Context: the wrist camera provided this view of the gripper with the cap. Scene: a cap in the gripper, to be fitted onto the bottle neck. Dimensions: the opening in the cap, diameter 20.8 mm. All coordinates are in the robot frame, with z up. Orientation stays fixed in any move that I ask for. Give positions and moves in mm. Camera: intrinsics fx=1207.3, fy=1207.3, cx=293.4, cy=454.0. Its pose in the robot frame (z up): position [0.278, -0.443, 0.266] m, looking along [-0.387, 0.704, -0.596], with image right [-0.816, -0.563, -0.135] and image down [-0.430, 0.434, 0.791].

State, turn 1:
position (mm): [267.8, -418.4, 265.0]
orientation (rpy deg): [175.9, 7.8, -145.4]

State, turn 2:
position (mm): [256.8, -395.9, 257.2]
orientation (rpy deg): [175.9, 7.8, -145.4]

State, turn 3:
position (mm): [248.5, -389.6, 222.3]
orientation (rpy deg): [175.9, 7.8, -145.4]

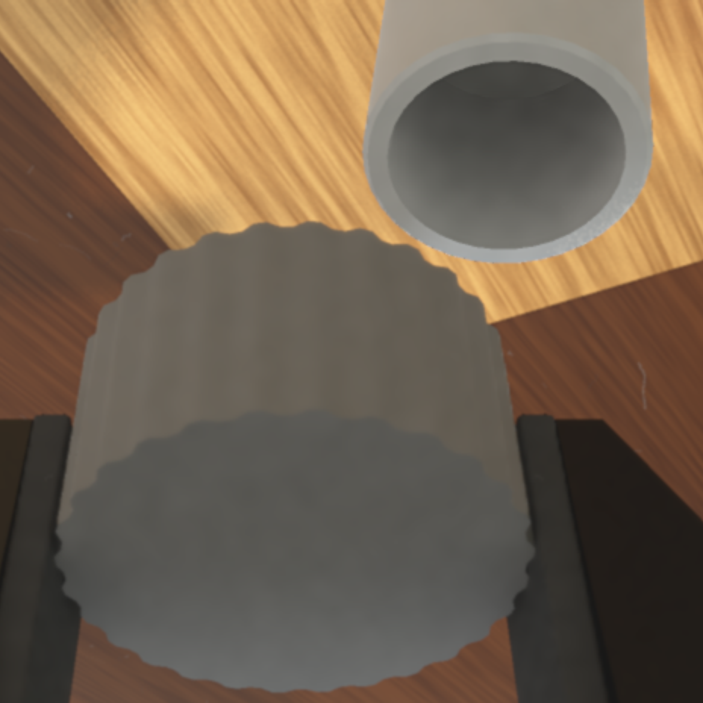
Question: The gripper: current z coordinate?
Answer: 222.3 mm
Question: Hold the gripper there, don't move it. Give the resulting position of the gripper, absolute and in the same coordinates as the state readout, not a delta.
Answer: [248.5, -389.6, 222.3]
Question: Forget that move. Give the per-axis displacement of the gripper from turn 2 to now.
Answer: [-8.3, 6.3, -34.9]
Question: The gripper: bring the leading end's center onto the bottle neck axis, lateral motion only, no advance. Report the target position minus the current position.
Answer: [-6.8, -11.1, 0.0]
